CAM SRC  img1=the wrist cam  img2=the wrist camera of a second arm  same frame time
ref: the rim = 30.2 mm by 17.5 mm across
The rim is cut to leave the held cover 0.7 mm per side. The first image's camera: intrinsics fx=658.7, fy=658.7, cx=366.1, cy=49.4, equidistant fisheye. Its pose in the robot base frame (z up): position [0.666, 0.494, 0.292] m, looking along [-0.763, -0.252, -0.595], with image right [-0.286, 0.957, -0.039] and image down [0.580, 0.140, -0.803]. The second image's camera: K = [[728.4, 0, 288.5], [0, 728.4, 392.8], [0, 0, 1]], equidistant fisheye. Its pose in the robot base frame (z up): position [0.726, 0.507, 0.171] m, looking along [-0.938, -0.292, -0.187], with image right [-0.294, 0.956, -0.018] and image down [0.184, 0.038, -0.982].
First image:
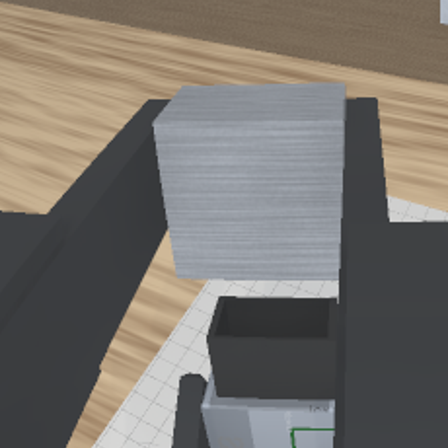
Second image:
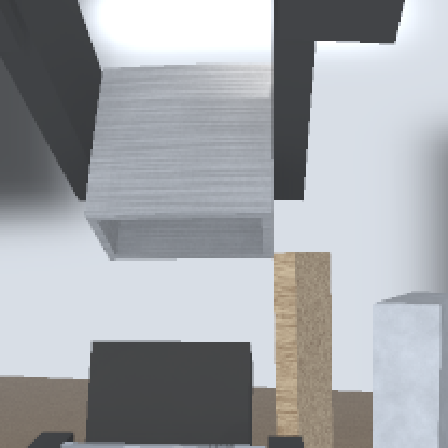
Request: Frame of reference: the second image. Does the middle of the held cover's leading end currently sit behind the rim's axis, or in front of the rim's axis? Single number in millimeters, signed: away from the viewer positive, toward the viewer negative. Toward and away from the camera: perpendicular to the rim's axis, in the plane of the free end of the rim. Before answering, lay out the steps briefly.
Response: The second image: leading end at (183, 238), rim at (175, 353)
The first image: leading end at (268, 252), rim at (273, 317)
Let g be the gap along the axis, d the offset away from the second image's camera, and s the offset to the right in the second image
s ≈ 0.3 mm
In the second image it looks 23.2 mm out along the axis: 0.97 g - 0.25 d = 23.2
In the first image it looks 14.5 mm out along the axis: 0.8 g + 0.6 d - 0.01 s = 14.5
Solving: g = 22.4 mm, d = -5.7 mm
So: -5.7
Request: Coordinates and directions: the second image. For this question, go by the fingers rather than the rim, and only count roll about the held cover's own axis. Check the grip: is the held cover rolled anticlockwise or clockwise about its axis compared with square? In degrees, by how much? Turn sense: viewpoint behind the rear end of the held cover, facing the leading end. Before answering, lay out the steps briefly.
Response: Across its leading end, its midline runs from (97, 240) to (272, 237)
Square in the fingers, that would run from (97, 240) to (272, 237)
So it's rolled about 0°
So: 0°
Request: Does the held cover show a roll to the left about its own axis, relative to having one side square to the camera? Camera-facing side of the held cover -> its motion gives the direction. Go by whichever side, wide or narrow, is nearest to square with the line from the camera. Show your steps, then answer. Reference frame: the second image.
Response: Across its leading end, its midline runs from (97, 240) to (272, 237)
Square to the camera, that would run from (95, 235) to (271, 242)
So it's rolled about 8° to the left
So: Yes
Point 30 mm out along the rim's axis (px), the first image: (263, 210)
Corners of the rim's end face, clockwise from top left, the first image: (218, 296), (337, 297), (335, 340), (205, 338)
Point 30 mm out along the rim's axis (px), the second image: (183, 216)
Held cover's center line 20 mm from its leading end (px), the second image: (188, 152)
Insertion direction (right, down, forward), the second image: [-0.01, 0.98, -0.20]
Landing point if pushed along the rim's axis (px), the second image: (177, 346)
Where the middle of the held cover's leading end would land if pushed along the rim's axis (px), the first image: (276, 331)
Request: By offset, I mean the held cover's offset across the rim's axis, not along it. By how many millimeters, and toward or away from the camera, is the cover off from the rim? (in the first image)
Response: 5.6 mm toward the camera.
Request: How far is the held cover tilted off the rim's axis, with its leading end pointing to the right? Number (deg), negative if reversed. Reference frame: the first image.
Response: 0
